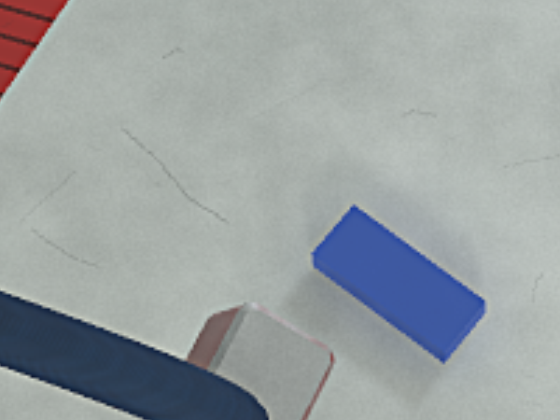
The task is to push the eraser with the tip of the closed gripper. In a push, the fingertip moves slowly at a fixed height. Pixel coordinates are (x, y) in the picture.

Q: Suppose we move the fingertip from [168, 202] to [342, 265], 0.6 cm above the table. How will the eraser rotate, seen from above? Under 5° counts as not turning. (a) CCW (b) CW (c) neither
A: c
